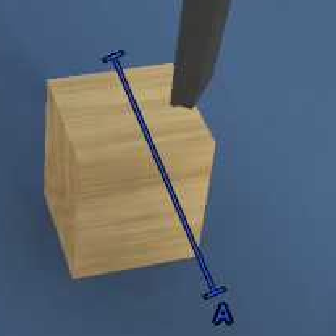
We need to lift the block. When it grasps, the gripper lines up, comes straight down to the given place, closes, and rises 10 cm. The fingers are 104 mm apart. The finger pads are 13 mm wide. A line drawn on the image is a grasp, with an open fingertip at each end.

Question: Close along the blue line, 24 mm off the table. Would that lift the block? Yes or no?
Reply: Yes
